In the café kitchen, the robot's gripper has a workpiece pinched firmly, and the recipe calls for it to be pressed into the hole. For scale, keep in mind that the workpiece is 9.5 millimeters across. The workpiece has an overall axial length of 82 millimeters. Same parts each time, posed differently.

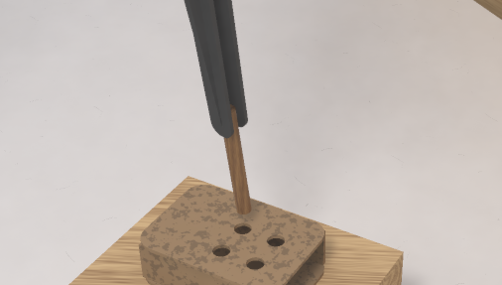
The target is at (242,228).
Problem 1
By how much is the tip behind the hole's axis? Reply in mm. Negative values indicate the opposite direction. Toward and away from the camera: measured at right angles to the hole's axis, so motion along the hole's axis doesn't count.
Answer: 2.0
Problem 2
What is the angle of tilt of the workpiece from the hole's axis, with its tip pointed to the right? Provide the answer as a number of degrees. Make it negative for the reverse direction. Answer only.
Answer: 5
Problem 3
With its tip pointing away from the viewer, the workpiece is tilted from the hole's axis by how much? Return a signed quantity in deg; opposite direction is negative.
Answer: 5
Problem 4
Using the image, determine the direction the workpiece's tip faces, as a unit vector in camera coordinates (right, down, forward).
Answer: [0.07, 0.73, 0.68]

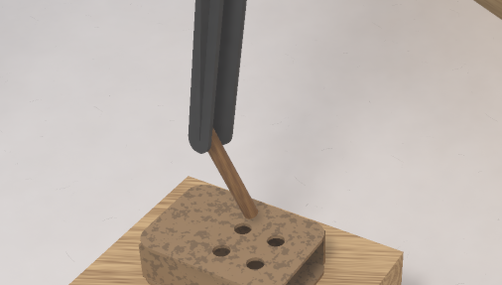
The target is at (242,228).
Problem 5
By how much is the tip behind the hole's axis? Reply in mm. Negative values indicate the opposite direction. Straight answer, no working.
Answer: 2.3
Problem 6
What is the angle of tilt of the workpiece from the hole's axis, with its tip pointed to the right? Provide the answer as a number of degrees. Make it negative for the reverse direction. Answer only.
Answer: 18
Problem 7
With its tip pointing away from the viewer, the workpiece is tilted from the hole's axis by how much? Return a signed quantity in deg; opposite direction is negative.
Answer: 10
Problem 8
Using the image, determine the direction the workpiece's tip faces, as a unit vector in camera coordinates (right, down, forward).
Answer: [0.28, 0.63, 0.72]

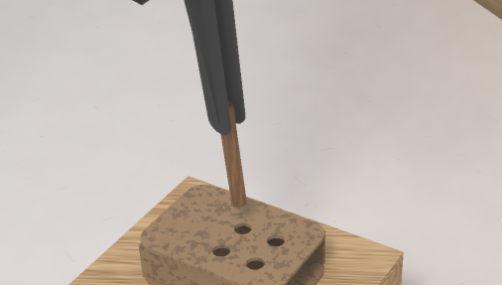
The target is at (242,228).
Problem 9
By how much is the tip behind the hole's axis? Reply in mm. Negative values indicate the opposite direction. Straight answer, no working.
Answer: 1.4
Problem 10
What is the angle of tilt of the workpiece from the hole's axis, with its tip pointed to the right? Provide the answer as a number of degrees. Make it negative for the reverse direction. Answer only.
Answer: 4
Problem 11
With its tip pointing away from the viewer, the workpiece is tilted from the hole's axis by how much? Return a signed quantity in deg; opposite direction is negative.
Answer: 9
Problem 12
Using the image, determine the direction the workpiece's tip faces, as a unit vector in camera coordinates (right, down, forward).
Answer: [0.04, 0.69, 0.73]

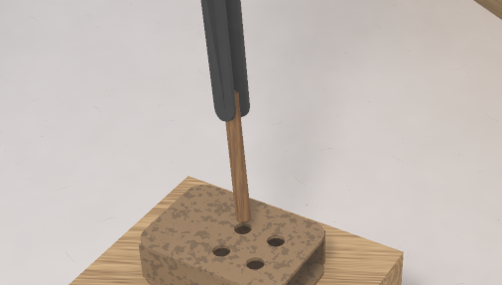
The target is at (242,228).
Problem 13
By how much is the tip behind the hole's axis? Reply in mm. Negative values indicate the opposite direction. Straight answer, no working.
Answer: -3.0
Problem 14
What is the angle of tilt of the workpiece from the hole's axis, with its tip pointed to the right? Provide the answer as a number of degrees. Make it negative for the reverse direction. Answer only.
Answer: 3
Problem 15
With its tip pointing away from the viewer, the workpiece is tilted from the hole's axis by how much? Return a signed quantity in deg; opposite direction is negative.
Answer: -20
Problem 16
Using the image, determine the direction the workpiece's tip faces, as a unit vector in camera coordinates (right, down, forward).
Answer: [0.08, 0.95, 0.30]

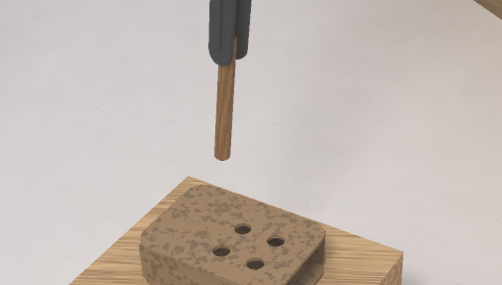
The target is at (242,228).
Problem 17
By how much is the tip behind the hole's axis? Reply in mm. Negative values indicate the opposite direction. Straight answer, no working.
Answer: -5.0
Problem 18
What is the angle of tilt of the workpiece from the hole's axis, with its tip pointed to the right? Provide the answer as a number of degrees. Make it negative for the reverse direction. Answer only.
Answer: -5
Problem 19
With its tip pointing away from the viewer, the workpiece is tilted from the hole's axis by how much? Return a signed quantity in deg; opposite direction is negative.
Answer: 0
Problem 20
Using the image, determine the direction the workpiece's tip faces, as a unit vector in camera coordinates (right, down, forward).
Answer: [-0.10, 0.80, 0.59]
